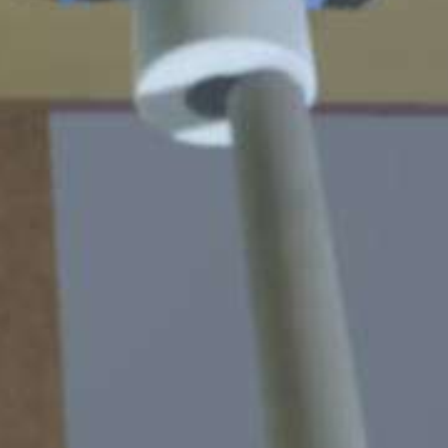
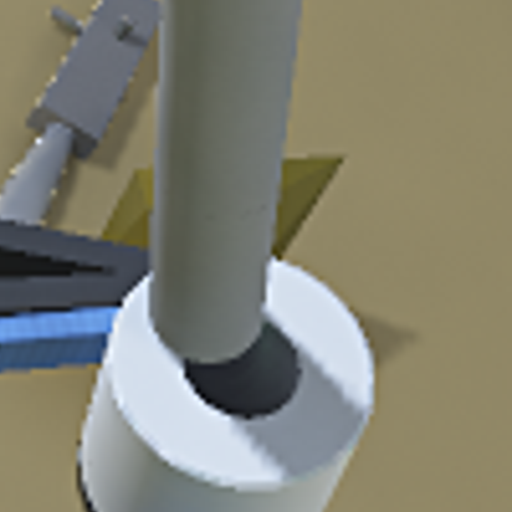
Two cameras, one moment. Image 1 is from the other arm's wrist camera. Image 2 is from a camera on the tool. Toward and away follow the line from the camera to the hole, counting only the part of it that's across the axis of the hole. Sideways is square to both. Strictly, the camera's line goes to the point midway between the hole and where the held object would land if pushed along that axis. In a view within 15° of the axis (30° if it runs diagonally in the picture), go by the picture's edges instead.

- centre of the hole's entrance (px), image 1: (223, 96)
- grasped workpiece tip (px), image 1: (265, 93)
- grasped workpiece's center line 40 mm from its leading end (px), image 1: (313, 432)
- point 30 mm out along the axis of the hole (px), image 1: (245, 352)
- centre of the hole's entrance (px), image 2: (241, 365)
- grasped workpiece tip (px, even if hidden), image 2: (205, 316)
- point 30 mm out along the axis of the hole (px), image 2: (314, 173)
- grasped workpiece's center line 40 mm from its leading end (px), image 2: (226, 56)
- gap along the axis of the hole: 1 mm
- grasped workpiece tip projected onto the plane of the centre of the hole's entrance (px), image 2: (204, 319)
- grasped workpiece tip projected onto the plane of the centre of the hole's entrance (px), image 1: (264, 89)
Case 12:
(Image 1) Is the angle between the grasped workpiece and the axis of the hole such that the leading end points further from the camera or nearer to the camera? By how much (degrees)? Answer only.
further, 6 degrees
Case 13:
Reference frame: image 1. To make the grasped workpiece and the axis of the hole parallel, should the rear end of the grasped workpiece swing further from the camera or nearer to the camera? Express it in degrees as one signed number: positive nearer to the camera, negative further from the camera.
-6
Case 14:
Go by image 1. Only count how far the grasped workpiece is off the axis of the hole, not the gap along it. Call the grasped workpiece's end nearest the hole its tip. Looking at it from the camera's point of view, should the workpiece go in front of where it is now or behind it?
behind
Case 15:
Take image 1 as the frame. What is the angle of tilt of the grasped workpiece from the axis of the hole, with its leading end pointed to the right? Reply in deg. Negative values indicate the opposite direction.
-1
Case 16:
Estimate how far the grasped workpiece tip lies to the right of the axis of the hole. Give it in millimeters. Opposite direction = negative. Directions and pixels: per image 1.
4
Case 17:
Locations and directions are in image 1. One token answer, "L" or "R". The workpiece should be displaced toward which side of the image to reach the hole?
L
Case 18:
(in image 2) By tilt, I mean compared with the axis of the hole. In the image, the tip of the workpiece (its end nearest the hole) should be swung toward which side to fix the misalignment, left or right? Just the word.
left
